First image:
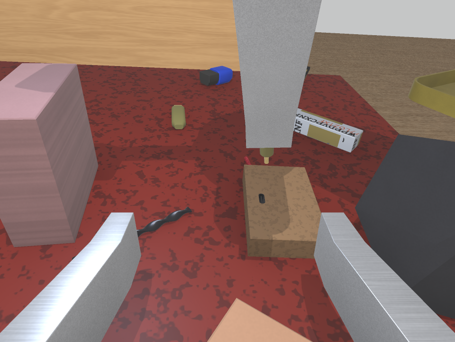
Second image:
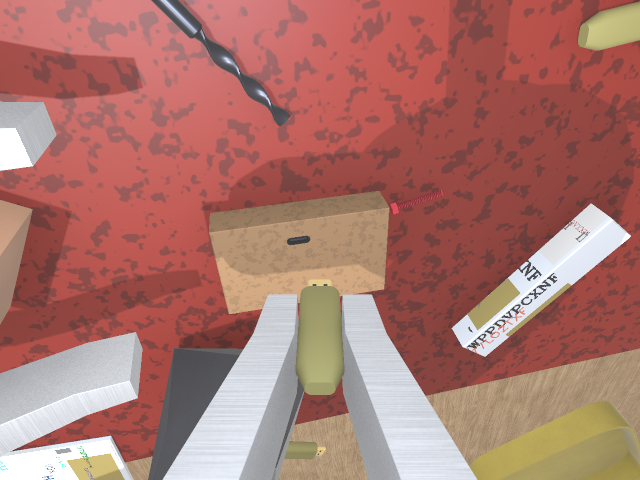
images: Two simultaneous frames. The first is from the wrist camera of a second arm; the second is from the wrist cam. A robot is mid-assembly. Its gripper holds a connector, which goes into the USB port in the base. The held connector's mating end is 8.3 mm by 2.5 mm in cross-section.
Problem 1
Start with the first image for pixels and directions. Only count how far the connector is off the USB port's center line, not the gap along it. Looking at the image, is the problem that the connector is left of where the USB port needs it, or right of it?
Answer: It's left of it.
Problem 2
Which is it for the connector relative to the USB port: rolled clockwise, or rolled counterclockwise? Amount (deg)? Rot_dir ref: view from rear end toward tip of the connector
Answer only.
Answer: Clockwise, 3.1°
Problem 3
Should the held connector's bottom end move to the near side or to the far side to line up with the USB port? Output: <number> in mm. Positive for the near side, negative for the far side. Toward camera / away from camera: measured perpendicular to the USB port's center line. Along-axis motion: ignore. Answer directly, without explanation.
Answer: 4
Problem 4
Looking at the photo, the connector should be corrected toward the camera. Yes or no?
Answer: Yes
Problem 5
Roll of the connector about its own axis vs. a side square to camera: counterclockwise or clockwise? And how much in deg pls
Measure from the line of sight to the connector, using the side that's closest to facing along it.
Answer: Counterclockwise, 3.2°
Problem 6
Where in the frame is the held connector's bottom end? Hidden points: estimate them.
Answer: [266, 159]
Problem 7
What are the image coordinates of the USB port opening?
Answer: [261, 198]
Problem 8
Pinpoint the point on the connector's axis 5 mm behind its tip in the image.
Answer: [266, 152]
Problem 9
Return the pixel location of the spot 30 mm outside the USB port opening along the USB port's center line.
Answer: [268, 157]
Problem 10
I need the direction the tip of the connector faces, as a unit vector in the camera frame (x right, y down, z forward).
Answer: [0.06, 0.70, 0.71]
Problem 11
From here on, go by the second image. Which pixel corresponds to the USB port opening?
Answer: [298, 240]
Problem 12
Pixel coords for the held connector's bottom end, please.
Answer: [319, 282]
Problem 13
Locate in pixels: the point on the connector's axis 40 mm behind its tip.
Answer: [319, 370]
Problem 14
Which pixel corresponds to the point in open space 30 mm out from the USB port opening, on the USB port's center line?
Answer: [311, 291]
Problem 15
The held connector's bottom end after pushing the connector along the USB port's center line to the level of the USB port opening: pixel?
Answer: [307, 238]
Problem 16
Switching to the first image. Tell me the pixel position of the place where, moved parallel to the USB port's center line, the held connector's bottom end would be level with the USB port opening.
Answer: [260, 194]
